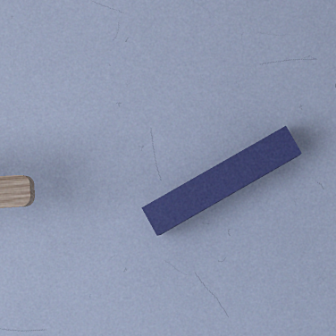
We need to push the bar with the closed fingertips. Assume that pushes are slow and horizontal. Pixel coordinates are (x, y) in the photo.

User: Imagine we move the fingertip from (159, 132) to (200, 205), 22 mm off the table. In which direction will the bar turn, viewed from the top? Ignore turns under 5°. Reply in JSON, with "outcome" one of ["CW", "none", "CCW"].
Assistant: {"outcome": "CCW"}

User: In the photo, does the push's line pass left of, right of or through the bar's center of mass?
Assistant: Left of it

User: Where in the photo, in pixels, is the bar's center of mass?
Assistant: (222, 180)

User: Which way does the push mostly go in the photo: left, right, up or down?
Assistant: down
